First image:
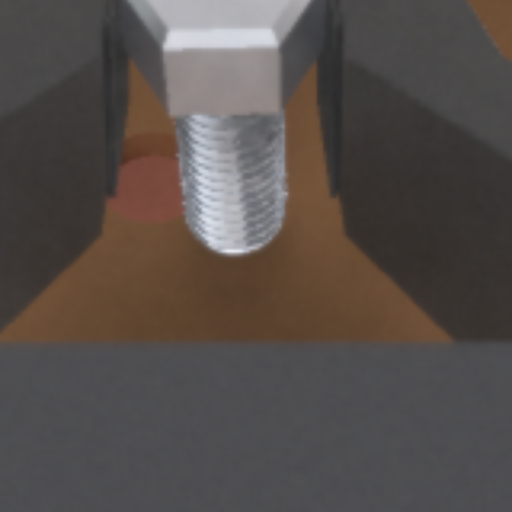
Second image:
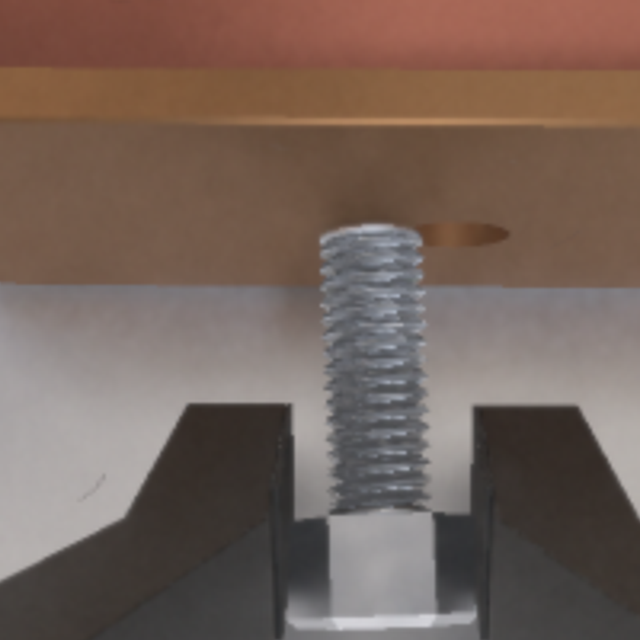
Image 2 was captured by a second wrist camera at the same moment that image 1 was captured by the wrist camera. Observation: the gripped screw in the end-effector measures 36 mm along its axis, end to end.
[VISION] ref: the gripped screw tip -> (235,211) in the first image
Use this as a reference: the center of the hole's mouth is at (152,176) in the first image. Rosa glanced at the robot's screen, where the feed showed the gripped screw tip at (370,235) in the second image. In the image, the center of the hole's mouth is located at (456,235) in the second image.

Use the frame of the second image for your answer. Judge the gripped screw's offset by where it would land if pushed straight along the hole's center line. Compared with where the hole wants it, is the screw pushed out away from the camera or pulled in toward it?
Pulled in

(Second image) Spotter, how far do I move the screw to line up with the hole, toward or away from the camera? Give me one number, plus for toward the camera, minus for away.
-4.8 mm

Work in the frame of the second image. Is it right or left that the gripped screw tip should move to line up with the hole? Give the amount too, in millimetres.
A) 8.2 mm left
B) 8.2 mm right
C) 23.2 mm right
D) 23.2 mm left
B

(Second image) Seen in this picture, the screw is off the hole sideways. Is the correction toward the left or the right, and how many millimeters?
Toward the right, 8.2 mm

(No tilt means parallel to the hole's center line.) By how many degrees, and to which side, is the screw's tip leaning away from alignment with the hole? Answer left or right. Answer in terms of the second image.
2.3 degrees, left

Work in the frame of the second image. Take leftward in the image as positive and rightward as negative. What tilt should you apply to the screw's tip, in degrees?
-2.3°
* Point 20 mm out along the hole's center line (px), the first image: (145,52)
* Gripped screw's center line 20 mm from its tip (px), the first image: (227,85)
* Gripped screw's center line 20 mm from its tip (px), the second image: (378,446)
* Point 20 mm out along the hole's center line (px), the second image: (456,438)
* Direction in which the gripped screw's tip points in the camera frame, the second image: [-0.04, -0.99, 0.16]
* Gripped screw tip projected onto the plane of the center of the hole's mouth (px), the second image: (370,223)
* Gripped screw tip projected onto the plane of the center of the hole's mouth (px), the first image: (235,217)
